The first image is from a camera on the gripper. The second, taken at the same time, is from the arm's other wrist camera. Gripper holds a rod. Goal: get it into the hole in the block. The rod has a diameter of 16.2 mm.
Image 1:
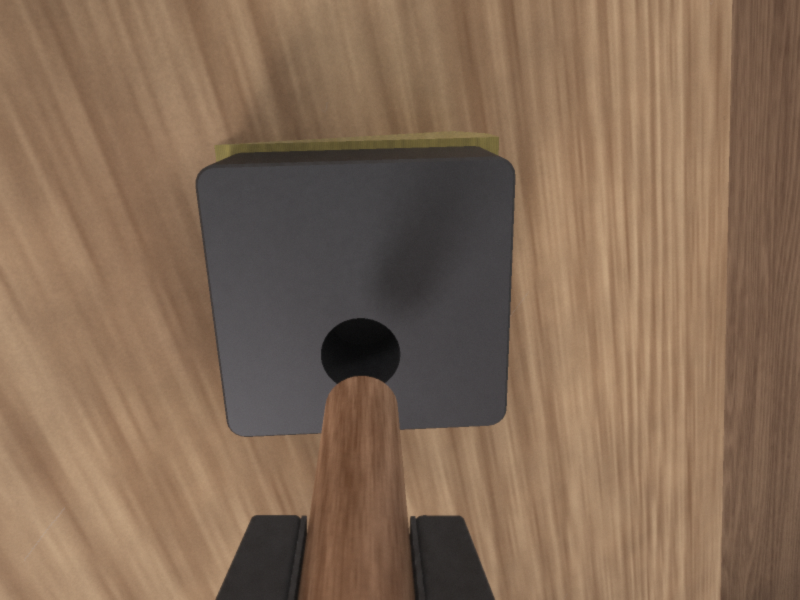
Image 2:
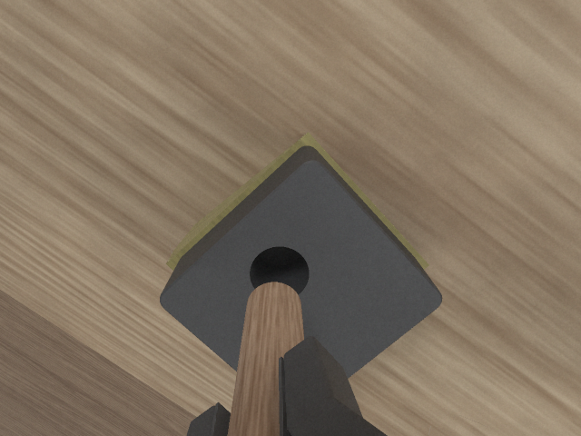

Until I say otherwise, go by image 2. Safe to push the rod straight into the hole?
Yes. It's lined up and straight, so slide it straight in.
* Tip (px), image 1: (361, 408)
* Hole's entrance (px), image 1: (360, 355)
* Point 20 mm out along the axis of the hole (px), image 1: (359, 390)
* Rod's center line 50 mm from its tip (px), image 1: (357, 581)
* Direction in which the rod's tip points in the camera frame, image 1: [-0.05, -0.32, 0.95]
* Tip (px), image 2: (274, 306)
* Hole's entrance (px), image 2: (279, 274)
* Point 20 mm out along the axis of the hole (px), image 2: (279, 301)
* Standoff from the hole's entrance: 25 mm
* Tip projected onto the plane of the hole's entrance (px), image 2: (275, 271)
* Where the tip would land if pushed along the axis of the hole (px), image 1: (362, 361)
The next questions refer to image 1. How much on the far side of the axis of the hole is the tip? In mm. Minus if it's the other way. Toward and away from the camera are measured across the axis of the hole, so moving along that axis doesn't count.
2
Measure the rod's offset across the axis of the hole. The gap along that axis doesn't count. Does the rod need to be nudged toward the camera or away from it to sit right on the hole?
Toward it
